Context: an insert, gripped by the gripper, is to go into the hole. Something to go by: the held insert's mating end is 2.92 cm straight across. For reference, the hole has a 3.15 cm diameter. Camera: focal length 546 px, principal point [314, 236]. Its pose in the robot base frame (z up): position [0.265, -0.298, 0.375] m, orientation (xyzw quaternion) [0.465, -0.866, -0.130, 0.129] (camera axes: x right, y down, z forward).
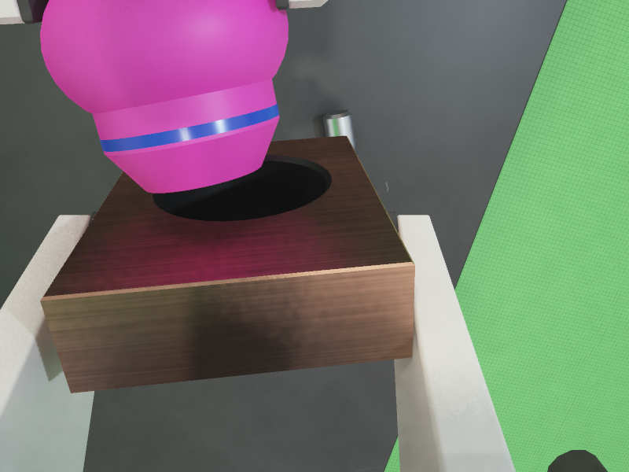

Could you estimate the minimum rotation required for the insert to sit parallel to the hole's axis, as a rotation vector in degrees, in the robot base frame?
[-4, -9, -6]
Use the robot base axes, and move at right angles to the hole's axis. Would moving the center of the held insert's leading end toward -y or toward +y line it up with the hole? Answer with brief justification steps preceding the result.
Move to the right ≈ 6.7 mm, along [-0.47, -0.88, -0.08]
Move away from the viewer ≈ 7.2 mm, along [0.13, 0.02, -0.99]
y: 6.7 × -0.88 + 7.2 × 0.02 = -5.8 mm
Final answer: -y
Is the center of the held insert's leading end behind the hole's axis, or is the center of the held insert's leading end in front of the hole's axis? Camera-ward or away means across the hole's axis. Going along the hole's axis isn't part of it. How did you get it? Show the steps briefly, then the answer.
Leading end at [204, 176], hole at [243, 183]
Gap along the axis ≈ 4.8 mm
Pushed straight in, it lands at [208, 202]
Its miss has a component of 14.5 px toward the viewer
Scale that way ≈ 2.01 px/mm
Offset = 14.5 / 2.01 = 7.2 mm
Final answer: In front
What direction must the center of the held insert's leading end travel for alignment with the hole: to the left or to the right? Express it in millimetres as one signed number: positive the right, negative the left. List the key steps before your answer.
Leading end at [204, 176], hole at [243, 183]
Gap along the axis ≈ 4.8 mm
Pushed straight in, it lands at [208, 202]
Its miss has a component of 37.3 px to the left
Scale that way ≈ 5.54 px/mm
Offset = 37.3 / 5.54 = 6.7 mm
Final answer: 6.7
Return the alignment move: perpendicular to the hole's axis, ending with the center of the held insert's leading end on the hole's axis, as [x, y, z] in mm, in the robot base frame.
[-2.2, -5.8, -7.7]
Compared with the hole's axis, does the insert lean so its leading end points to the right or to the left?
Right
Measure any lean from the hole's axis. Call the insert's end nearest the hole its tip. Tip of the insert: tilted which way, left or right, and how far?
5° to the right
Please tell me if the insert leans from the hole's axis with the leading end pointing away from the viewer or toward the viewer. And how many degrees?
Toward, 10 degrees
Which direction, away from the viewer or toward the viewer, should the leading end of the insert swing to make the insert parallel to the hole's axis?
Away
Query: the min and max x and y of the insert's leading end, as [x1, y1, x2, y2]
[145, 161, 261, 193]
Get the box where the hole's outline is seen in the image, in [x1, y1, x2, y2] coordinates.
[158, 156, 326, 218]
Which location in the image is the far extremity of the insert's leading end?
[205, 167]
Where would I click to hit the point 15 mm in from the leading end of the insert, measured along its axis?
[182, 87]
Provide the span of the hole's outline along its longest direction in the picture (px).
168 px
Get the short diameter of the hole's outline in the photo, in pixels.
60 px
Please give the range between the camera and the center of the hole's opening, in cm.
10.5 cm
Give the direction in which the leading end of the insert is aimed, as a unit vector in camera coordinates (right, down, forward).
[0.18, 0.94, 0.30]
